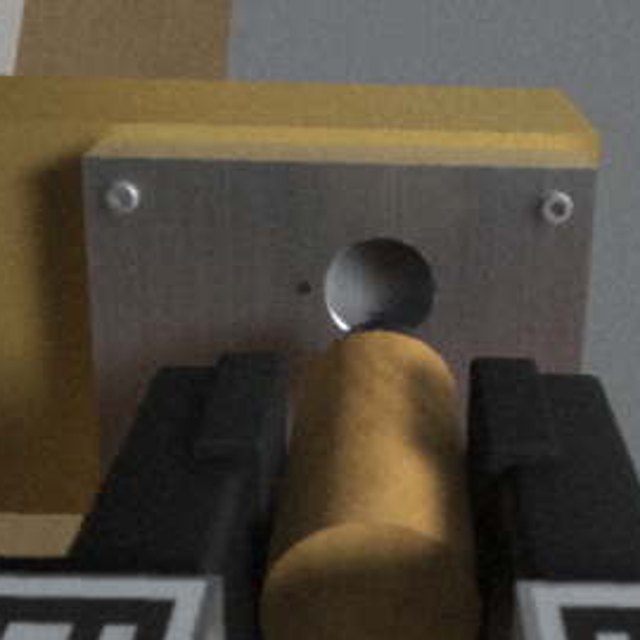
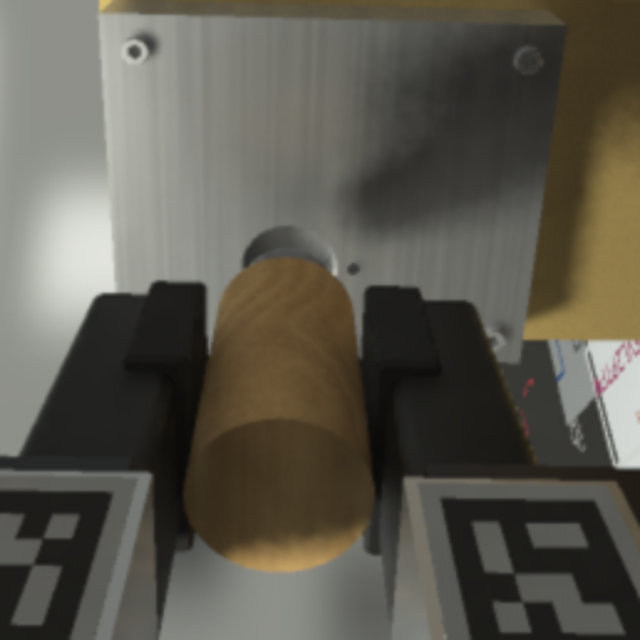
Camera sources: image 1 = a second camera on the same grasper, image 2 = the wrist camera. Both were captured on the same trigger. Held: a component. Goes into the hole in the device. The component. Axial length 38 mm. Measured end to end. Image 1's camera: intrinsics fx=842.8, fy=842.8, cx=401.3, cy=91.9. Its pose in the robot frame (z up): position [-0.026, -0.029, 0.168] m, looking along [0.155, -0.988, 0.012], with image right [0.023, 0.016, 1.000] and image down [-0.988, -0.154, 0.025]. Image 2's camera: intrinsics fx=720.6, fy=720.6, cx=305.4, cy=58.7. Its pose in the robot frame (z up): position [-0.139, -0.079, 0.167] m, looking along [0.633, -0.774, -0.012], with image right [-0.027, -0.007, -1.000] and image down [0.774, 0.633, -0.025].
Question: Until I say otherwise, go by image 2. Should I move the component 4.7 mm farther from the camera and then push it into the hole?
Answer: Not yet. Swing the component's rear end 3° farther from the camera, pivoting on its tip. Then make that move, and slide it straight in.
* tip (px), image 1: [379, 363]
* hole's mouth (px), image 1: [380, 289]
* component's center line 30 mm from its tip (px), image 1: [372, 545]
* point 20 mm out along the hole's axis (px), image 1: [377, 365]
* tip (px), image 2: [286, 285]
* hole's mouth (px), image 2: [288, 267]
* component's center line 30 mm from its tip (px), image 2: [281, 439]
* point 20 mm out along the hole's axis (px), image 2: [286, 348]
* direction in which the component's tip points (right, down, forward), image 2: [-0.01, -0.26, 0.97]
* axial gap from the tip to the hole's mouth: 11.8 mm
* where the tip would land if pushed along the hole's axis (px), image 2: [288, 242]
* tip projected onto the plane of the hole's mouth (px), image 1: [381, 319]
